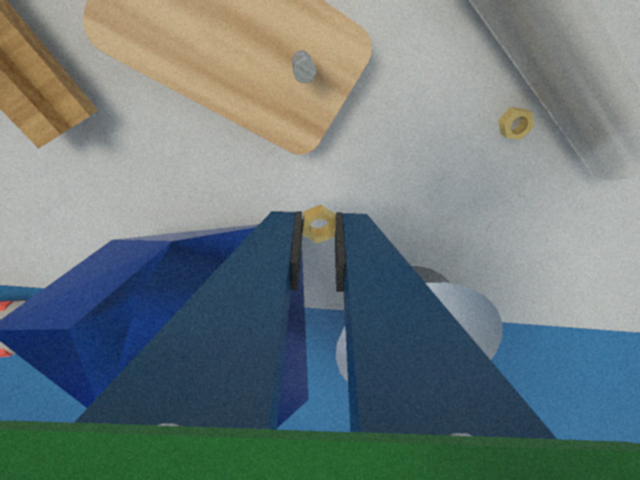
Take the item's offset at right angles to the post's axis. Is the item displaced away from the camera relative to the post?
Yes
